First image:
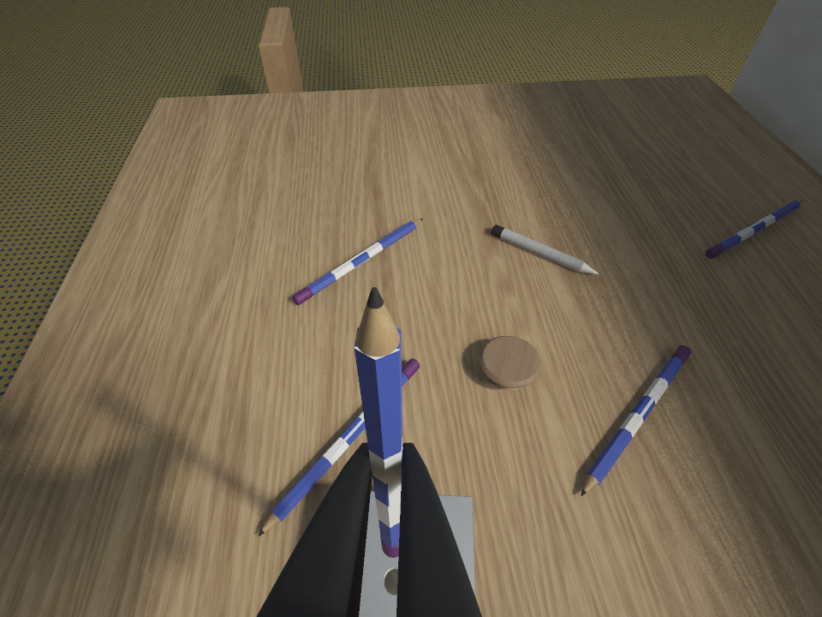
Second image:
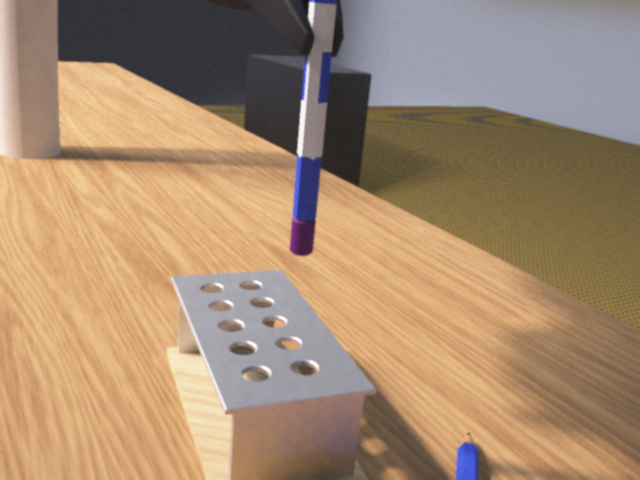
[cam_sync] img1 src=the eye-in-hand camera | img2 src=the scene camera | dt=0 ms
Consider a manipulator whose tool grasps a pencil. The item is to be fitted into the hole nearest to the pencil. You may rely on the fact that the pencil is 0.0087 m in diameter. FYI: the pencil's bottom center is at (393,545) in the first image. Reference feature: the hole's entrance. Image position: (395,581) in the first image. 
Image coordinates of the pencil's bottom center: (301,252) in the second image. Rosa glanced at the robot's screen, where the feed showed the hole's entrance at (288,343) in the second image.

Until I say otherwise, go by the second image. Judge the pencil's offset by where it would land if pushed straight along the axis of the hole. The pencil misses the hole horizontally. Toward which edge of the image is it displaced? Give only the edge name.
right
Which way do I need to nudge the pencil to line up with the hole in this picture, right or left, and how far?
Left, 1.9 mm
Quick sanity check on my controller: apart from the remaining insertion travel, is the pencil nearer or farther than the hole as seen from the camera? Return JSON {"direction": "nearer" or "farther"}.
{"direction": "nearer"}
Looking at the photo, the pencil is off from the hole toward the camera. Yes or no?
Yes
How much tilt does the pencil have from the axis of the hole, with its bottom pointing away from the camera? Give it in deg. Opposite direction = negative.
1
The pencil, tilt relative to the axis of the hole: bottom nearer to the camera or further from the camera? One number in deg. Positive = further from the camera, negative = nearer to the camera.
1
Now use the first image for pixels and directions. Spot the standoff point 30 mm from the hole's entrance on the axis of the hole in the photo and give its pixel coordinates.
(394,564)
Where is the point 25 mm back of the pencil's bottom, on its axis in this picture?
(391,524)
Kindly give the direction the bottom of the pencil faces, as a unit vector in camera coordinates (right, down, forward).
[-0.01, 0.66, 0.75]
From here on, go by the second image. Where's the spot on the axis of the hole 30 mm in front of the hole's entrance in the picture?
(294,273)
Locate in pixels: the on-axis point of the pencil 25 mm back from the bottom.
(306,187)
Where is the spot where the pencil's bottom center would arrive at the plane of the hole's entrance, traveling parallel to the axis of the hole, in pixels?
(292,348)
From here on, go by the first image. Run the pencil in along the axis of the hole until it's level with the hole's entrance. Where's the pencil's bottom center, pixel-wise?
(395,569)
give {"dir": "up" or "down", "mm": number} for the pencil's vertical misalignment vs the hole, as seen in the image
{"dir": "up", "mm": 4.3}
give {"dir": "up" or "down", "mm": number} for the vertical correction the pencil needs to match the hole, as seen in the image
{"dir": "down", "mm": 4.3}
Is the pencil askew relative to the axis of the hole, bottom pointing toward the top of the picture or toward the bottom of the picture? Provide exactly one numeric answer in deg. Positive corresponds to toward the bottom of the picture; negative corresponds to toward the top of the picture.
1
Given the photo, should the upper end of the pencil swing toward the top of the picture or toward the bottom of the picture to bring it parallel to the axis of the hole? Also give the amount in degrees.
1 degree down
